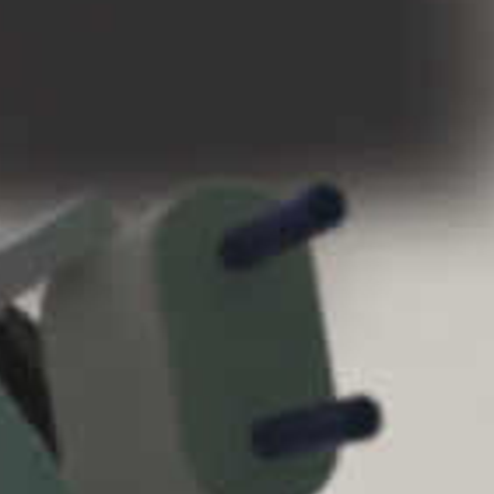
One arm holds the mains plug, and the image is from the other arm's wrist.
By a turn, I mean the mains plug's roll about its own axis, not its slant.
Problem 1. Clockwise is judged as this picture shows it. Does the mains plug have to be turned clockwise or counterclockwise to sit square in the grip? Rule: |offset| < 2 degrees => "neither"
Counterclockwise
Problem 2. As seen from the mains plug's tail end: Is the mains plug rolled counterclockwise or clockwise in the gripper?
Counterclockwise
